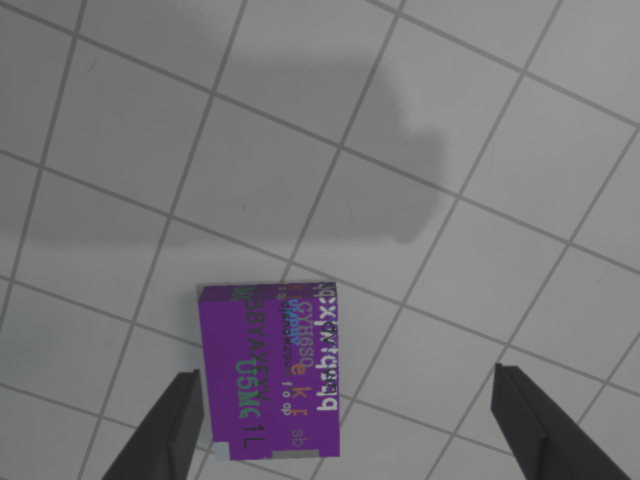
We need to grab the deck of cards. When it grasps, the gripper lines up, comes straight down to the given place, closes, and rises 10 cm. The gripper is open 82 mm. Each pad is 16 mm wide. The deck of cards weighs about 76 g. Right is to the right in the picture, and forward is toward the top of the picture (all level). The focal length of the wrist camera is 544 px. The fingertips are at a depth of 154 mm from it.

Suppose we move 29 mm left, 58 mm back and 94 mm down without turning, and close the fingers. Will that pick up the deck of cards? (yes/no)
yes

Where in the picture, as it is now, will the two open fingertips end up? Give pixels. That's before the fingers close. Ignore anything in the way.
(186, 378) and (357, 375)

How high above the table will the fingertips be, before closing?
12 mm

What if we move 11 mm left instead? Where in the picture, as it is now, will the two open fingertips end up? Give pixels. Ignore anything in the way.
(162, 392) and (452, 386)

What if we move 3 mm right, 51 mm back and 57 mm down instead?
(244, 416) and (442, 411)

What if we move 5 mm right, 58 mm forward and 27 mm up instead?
(183, 224) and (589, 218)
